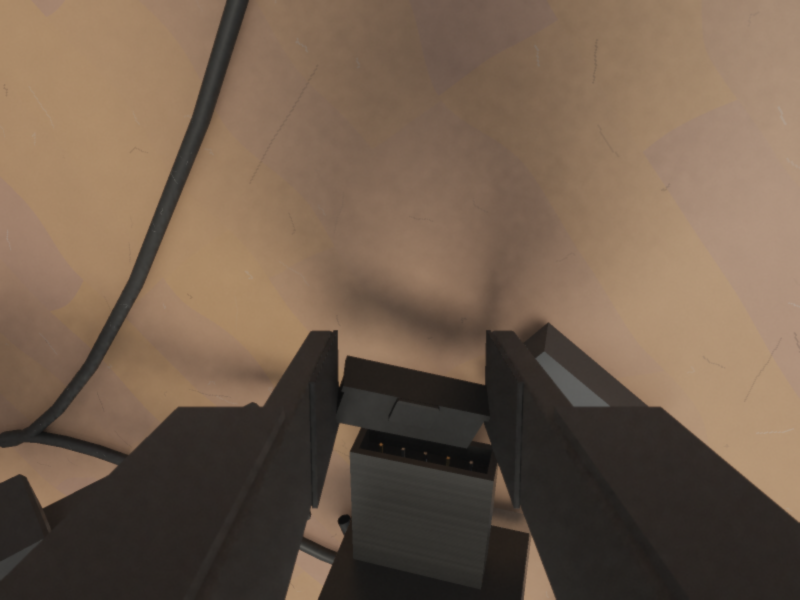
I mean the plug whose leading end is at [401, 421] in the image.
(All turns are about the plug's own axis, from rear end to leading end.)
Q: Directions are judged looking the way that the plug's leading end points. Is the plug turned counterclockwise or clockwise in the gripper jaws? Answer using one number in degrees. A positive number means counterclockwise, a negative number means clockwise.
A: -2
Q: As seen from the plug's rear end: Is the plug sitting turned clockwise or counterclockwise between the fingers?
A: Clockwise
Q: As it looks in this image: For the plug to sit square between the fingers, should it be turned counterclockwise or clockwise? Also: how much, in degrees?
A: Counterclockwise, 2°
